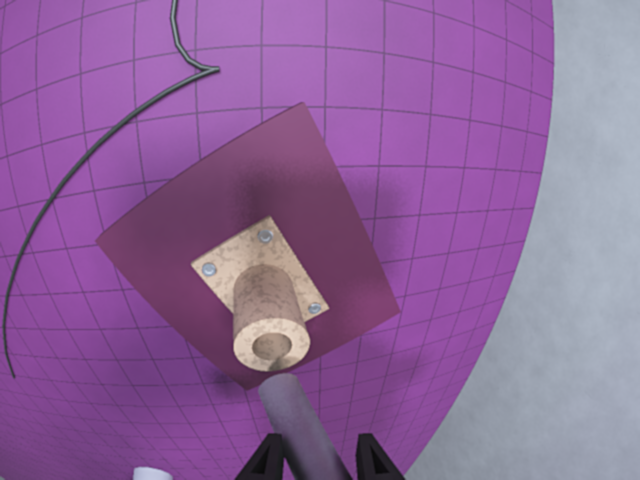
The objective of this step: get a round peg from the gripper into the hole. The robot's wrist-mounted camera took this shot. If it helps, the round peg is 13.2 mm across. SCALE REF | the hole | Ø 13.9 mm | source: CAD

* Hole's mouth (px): (272, 347)
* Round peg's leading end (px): (278, 387)
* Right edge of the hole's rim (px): (292, 343)
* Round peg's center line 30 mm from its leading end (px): (317, 469)
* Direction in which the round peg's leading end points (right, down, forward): [-0.41, -0.42, 0.81]
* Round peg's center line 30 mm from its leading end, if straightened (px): (297, 474)
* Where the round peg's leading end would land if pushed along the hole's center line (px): (273, 355)

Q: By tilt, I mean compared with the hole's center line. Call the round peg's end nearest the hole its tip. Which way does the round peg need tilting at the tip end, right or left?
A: Right

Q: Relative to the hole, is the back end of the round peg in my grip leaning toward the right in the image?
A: Yes

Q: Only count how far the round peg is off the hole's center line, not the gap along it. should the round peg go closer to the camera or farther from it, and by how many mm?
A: closer to the camera, 4 mm

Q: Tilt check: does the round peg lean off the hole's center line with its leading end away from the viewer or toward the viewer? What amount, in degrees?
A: Toward, 1°
